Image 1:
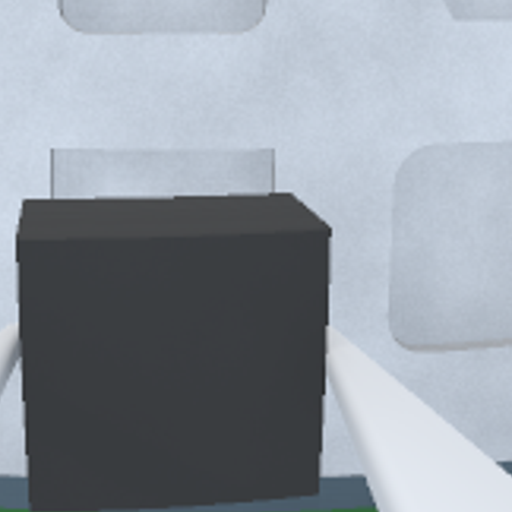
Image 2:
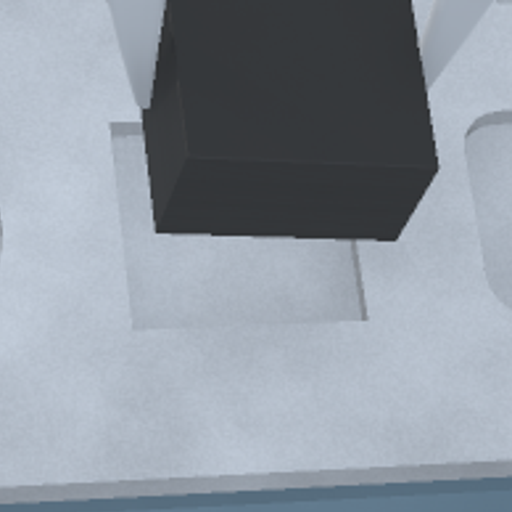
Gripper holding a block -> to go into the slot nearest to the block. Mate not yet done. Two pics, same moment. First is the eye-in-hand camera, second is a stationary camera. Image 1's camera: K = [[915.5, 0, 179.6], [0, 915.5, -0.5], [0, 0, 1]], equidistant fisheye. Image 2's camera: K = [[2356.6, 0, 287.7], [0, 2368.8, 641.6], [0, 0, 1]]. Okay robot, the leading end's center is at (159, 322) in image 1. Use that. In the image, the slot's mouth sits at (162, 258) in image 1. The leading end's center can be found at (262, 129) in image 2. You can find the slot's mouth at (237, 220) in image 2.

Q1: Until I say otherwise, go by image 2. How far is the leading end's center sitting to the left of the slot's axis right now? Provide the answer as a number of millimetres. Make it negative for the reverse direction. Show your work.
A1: Leading end at (262, 129), slot at (237, 220)
Gap along the axis ≈ 34.9 mm
Pushed straight in, it lands at (239, 228)
Its miss has a component of 3.1 px to the right
Scale that way ≈ 5.05 px/mm
Offset = 3.1 / 5.05 = 0.6 mm
Answer: -0.6

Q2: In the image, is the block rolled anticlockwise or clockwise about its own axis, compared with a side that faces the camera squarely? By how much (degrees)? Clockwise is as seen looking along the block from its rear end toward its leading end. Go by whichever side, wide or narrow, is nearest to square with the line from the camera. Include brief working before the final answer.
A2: Across its leading end, its midline runs from (141, 124) to (379, 135)
Square to the camera, that would run from (149, 75) to (373, 183)
So it's rolled about 28° anticlockwise
Answer: Anticlockwise, 28 deg

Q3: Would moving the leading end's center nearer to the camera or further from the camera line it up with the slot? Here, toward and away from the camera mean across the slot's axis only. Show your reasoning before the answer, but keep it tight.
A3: Image 2: leading end at (262, 129), slot at (237, 220)
Image 1: leading end at (159, 322), slot at (162, 258)
Let g be the gap along the axis, d the offset away from image 2's camera, and s the offset to the right in image 2
s ≈ 0.6 mm
In image 2 it looks 17.1 mm out along the axis: 0.53 g + 0.85 d = 17.1
In image 1 it looks 11.5 mm out along the axis: 0.28 g - 0.93 d + 0.24 s = 11.5
Solving: g = 35.0 mm, d = -1.7 mm
Answer: Further

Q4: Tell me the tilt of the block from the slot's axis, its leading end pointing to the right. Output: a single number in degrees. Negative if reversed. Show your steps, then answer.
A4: Leading end at (262, 129)
20 mm back along its center line: (291, 67)
If it were straight, that would be at (277, 66)
The difference has a component of 13.6 px to the right
At about 5.66 px/mm, that's 13.6 / 5.66 = 2.4 mm
Its rear end leans asin(2.4 / 20) = 7° that way, so its leading end points to the left
Answer: -7
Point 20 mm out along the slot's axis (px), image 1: (160, 287)
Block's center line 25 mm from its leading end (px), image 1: (176, 379)
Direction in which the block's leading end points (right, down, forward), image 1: [-0.13, 0.00, 0.99]
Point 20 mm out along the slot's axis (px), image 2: (250, 165)
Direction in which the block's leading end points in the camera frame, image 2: [-0.26, 0.36, 0.89]
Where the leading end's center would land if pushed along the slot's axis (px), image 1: (162, 266)
